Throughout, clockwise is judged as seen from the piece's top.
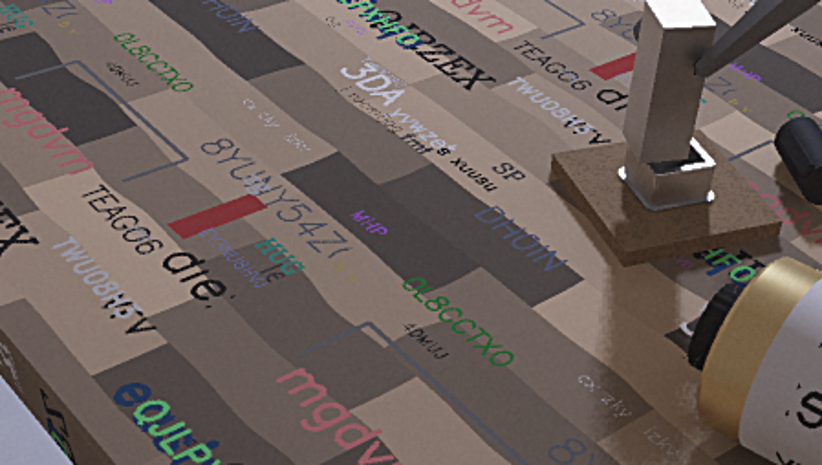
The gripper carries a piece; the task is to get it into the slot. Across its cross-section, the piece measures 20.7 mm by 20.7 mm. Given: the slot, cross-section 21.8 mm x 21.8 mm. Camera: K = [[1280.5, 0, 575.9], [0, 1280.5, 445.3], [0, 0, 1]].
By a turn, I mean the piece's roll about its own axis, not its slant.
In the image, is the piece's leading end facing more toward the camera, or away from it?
Away
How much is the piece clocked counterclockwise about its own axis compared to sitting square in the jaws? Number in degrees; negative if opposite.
-28
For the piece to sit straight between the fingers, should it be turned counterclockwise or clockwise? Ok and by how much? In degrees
28° counterclockwise
